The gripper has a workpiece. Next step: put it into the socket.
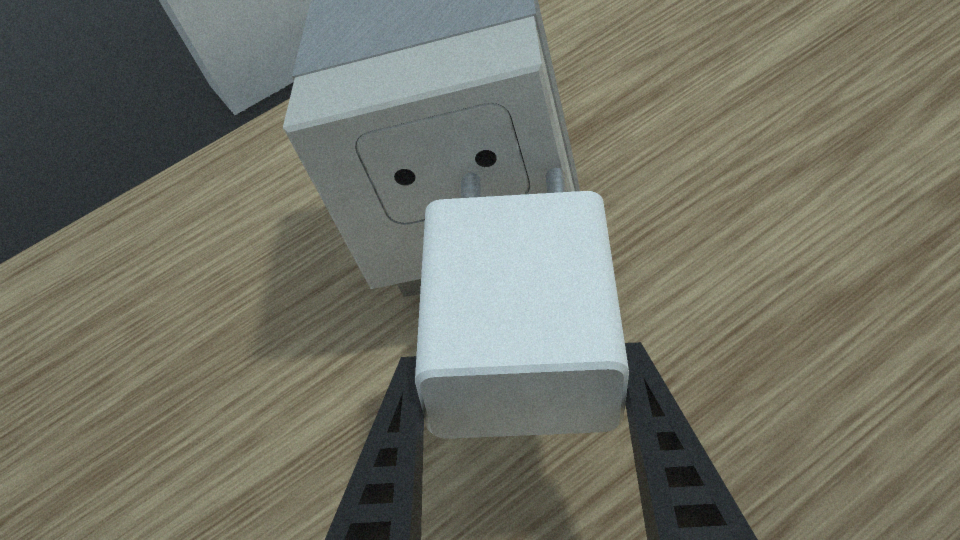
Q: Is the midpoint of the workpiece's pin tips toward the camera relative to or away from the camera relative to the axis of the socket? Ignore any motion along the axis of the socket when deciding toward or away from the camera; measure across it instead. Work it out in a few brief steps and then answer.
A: Tip at (512, 176), socket at (445, 168)
Gap along the axis ≈ 1.7 mm
Pushed straight in, it lands at (512, 171)
Its miss has a component of 6.4 px away from the camera
Scale that way ≈ 3.49 px/mm
Offset = 6.4 / 3.49 = 1.8 mm
Answer: away

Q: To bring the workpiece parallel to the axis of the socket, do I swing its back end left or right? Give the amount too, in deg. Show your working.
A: Tip at (512, 176)
50 mm back along its center line: (521, 361)
If it were straight, that would be at (529, 351)
The difference has a component of 8.0 px left
At about 5.5 px/mm, that's 8.0 / 5.5 = 1.5 mm
Its back end leans asin(1.5 / 50) = 2° that way, so its tip points right
Answer: 2° right

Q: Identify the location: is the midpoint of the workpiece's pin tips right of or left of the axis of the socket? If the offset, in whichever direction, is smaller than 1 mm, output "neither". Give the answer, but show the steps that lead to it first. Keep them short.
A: Tip at (512, 176), socket at (445, 168)
Gap along the axis ≈ 1.7 mm
Pushed straight in, it lands at (512, 171)
Its miss has a component of 67.3 px right
Scale that way ≈ 4.43 px/mm
Offset = 67.3 / 4.43 = 15.2 mm
Answer: right

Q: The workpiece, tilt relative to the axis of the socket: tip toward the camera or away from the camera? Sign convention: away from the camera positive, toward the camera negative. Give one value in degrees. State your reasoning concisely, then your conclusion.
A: If it were straight, the workpiece would be seen about 39° from end-on
It's seen about 42° from end-on
Its back end leans 42 - 39 = 3° away from the camera, so its tip points toward the camera
Answer: -3

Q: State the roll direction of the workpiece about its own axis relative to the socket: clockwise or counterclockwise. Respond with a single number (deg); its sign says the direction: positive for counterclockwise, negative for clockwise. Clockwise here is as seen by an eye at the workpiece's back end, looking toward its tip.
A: -10
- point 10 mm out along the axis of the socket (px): (444, 197)
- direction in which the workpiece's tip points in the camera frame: [0.00, -0.76, 0.65]
